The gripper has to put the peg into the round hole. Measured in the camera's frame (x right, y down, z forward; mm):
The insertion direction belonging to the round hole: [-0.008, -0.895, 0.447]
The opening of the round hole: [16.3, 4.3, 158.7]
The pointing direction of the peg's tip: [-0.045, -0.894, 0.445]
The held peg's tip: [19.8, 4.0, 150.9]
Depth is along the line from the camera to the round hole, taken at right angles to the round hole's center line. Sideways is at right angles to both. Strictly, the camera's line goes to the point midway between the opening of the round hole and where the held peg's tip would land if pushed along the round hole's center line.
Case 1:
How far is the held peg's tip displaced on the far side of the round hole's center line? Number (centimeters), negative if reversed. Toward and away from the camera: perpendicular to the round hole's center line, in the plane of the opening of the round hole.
-0.7
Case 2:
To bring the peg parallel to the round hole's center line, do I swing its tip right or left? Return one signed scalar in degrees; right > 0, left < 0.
+2
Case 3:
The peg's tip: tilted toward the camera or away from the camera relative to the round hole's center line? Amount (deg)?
0 deg
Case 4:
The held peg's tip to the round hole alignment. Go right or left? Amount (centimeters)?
Left, 0.4 cm
